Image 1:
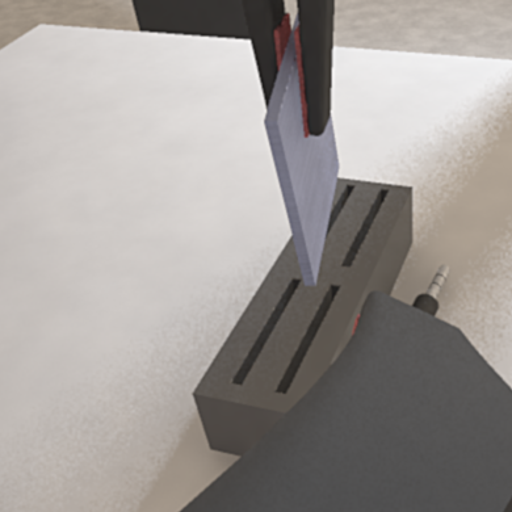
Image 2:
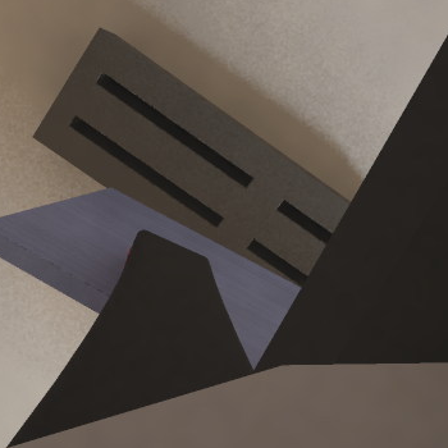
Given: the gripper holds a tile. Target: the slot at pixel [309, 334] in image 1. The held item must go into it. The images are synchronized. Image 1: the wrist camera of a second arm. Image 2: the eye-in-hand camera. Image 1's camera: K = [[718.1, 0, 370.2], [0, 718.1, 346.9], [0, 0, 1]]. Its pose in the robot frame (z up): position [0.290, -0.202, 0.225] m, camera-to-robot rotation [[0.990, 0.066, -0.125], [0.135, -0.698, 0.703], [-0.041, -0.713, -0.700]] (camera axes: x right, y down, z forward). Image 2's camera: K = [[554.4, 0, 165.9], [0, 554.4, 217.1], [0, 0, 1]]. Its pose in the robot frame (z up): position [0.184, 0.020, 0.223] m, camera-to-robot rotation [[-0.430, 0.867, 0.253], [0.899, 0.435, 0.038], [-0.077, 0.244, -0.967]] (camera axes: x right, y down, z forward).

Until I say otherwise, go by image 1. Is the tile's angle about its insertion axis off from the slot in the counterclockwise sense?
Yes.
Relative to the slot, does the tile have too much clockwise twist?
No.
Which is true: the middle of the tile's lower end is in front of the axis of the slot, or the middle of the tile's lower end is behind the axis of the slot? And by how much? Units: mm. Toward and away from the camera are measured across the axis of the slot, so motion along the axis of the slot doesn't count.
behind, 24.0 mm
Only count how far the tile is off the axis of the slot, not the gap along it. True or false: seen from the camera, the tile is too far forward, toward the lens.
False
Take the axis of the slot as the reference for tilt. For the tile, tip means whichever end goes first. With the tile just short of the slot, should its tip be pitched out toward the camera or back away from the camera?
Out toward the camera
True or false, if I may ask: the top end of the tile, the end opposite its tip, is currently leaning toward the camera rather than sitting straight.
True
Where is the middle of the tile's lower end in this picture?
(323, 222)
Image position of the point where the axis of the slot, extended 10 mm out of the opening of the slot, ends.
(307, 317)
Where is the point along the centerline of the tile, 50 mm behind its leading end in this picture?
(303, 122)
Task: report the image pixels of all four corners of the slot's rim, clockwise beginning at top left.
(330, 284), (340, 285), (285, 393), (274, 391)
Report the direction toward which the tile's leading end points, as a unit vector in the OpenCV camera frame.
[0.09, 0.57, 0.82]
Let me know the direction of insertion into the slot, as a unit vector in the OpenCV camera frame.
[0.04, 0.71, 0.70]
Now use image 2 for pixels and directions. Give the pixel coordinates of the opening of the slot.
(147, 172)
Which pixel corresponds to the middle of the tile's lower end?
(201, 242)
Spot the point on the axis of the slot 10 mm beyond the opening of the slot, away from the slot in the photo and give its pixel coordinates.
(143, 176)
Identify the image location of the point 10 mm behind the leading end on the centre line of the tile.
(195, 248)
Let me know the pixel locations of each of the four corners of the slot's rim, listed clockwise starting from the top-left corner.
(75, 115), (223, 218), (216, 227), (68, 125)
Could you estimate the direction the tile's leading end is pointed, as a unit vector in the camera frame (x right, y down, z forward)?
[0.23, -0.14, 0.96]
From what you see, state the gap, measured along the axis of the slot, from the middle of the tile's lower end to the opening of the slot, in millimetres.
39.7 mm
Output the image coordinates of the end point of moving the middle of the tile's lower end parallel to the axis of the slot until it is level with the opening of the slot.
(203, 212)
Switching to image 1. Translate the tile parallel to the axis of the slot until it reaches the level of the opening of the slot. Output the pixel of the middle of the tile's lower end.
(331, 295)
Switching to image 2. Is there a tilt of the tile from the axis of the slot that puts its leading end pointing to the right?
yes
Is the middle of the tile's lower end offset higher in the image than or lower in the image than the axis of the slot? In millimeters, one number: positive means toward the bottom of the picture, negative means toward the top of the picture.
15.3
